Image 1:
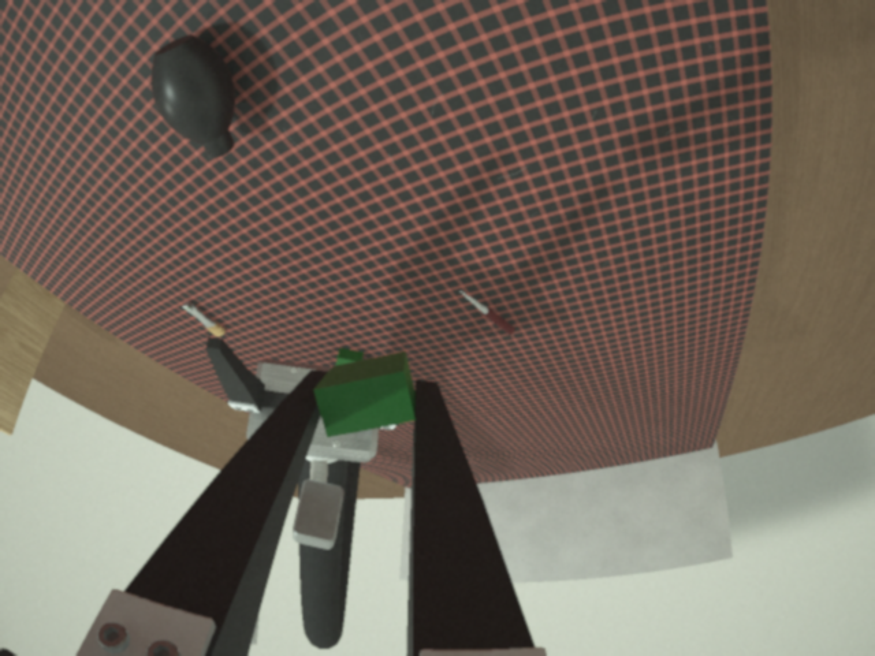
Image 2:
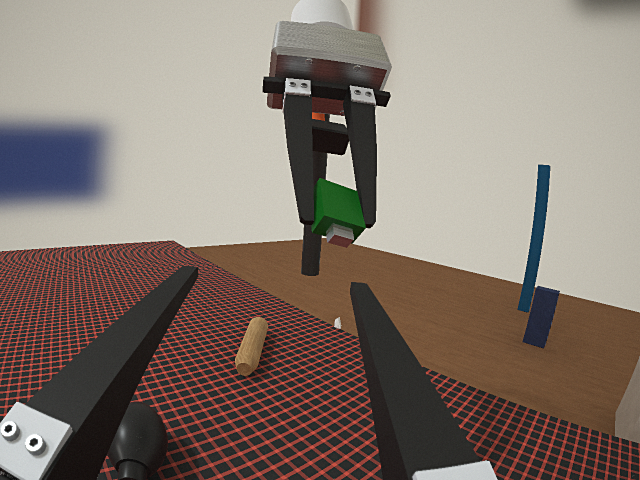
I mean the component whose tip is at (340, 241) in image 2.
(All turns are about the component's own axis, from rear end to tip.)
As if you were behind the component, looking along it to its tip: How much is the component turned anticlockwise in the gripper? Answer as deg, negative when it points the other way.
18
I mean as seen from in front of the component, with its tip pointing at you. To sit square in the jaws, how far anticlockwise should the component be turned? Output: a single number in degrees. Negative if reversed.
18
